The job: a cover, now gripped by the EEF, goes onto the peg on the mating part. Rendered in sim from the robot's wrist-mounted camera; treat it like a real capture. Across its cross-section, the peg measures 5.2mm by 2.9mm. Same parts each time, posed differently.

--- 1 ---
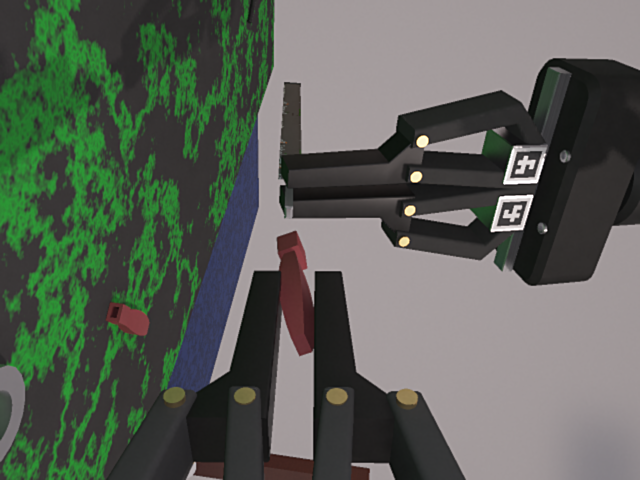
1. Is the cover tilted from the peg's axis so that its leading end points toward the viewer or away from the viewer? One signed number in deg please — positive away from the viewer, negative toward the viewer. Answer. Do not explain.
2
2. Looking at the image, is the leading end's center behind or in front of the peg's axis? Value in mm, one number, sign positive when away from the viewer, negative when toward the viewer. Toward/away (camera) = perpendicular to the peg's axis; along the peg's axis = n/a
3.6
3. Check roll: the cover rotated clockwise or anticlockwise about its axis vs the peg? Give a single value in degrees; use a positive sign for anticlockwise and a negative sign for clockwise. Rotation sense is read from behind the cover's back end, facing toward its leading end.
23
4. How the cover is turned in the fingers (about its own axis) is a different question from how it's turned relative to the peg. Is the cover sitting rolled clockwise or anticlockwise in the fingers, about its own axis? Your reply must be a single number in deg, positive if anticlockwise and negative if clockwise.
19
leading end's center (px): (290, 244)
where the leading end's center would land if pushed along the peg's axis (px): (291, 222)
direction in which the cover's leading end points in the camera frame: [-0.10, -0.48, 0.87]

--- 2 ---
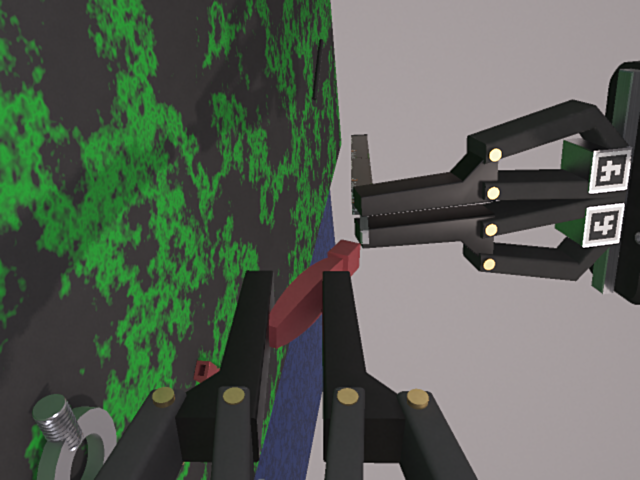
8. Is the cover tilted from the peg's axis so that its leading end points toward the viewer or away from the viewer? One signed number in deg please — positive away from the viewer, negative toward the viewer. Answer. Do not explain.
-2
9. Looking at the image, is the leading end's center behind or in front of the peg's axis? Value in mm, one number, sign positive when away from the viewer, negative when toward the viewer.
0.8
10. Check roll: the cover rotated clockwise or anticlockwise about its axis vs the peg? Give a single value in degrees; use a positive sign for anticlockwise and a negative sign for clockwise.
-6
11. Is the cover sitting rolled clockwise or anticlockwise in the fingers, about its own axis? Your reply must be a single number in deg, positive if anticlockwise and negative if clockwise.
-1
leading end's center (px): (350, 253)
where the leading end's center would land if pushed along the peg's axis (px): (350, 240)
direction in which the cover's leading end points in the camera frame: [0.43, -0.39, 0.82]

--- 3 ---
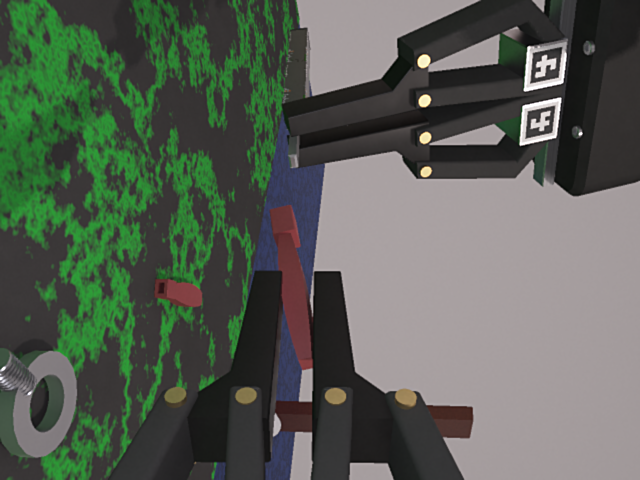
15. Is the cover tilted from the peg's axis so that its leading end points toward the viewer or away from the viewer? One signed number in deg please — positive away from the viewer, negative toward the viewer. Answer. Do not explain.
-16
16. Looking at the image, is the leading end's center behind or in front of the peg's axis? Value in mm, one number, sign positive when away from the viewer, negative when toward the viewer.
8.8
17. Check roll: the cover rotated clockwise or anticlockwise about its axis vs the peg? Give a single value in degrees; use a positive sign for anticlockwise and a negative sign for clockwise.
3
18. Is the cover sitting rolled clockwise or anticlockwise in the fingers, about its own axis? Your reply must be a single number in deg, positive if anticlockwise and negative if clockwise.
10
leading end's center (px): (282, 215)
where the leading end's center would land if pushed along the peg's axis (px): (285, 183)
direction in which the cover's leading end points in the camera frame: [-0.16, -0.77, 0.61]

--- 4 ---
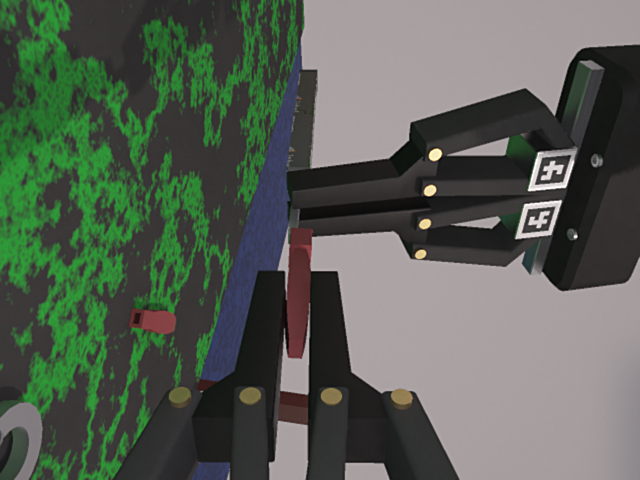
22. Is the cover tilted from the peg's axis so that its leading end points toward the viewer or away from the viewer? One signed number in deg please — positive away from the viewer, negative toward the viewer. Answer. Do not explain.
5
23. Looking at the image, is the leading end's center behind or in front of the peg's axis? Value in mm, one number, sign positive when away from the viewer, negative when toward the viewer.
-2.3
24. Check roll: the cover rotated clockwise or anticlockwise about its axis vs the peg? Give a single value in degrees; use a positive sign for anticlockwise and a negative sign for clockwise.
-4
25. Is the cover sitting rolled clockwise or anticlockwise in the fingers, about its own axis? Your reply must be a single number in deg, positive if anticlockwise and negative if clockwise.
-4
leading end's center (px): (300, 239)
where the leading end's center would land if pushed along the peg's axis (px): (301, 235)
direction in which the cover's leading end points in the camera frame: [0.00, -0.53, 0.85]

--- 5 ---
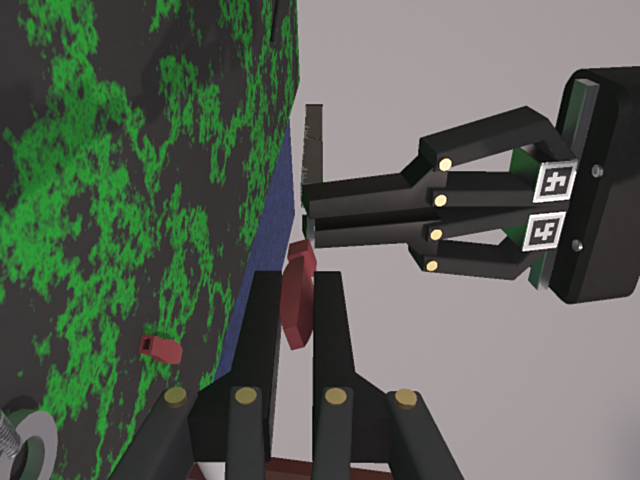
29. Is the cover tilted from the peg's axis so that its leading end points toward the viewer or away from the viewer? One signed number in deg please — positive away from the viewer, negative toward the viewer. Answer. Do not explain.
7
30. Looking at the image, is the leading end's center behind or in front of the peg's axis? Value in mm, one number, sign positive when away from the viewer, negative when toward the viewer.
-1.5
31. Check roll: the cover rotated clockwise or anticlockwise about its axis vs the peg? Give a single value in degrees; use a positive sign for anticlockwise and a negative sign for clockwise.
18
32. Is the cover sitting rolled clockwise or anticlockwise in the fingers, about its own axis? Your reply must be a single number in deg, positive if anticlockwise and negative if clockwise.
18
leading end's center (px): (303, 252)
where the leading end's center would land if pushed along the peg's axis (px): (303, 242)
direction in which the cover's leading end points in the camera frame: [0.02, -0.39, 0.92]

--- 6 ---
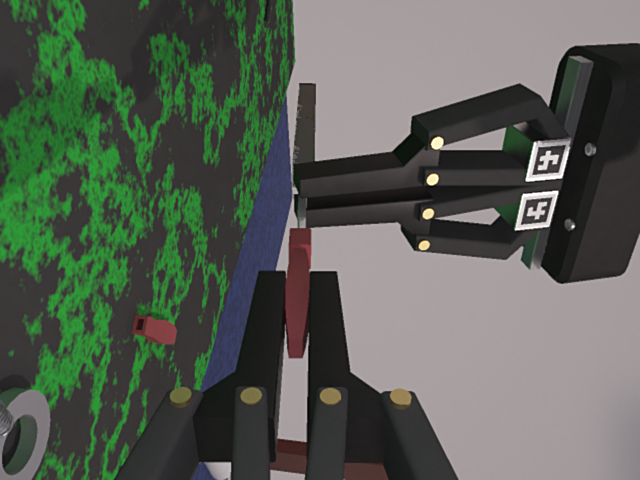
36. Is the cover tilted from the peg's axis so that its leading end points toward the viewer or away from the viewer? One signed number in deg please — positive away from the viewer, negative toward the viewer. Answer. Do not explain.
0
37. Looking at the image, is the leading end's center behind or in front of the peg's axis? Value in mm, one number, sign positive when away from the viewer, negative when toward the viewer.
0.0
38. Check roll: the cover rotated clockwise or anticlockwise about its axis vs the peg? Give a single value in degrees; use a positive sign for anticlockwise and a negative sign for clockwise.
0
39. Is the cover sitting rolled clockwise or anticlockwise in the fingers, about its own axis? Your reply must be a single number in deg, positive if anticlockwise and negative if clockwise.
0
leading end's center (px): (300, 239)
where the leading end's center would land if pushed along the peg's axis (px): (301, 224)
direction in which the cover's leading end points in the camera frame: [0.00, -0.53, 0.85]

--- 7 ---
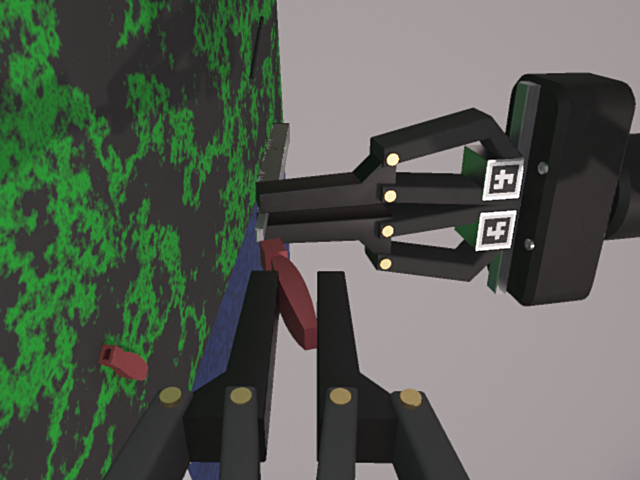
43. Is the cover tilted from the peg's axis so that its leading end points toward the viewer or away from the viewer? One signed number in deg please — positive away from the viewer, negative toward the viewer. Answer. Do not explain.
3
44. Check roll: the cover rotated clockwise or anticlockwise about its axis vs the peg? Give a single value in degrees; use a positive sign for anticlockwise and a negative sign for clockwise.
2
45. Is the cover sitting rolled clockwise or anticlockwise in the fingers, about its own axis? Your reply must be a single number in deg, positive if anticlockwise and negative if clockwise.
2
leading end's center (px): (270, 251)
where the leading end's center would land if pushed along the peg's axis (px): (273, 236)
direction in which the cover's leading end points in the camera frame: [-0.27, -0.40, 0.87]

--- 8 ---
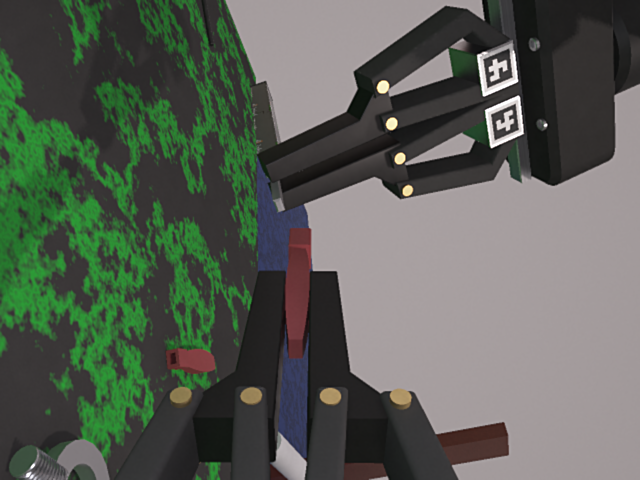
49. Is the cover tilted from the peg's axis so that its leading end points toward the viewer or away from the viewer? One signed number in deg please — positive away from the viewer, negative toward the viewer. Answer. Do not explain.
-1
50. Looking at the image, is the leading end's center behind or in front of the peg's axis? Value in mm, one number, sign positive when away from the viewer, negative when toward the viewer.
5.9
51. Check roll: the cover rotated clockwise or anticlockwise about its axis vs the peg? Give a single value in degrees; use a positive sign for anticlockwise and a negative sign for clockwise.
-17
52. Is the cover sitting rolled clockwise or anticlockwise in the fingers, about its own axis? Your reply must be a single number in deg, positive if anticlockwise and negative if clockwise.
0
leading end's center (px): (300, 239)
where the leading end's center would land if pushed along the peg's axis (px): (296, 217)
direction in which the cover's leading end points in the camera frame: [0.00, -0.53, 0.85]
